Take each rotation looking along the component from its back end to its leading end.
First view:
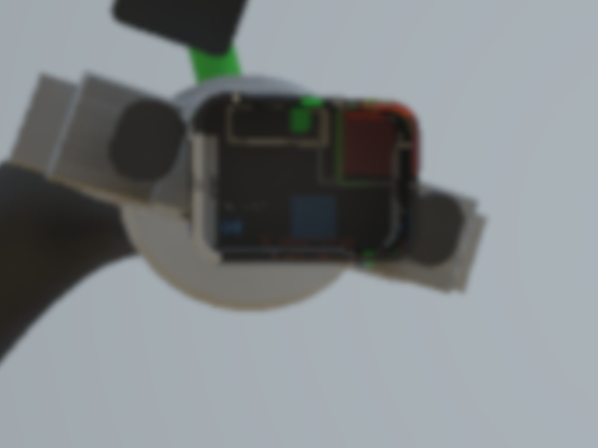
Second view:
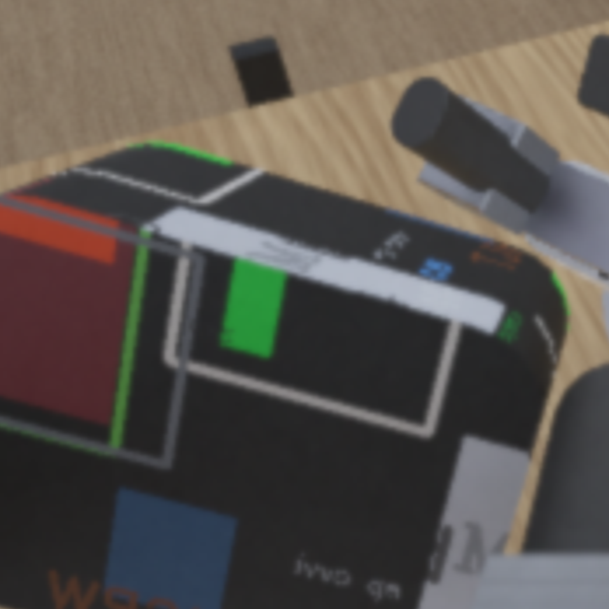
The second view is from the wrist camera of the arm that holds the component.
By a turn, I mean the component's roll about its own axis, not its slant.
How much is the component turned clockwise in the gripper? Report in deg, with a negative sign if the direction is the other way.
+17
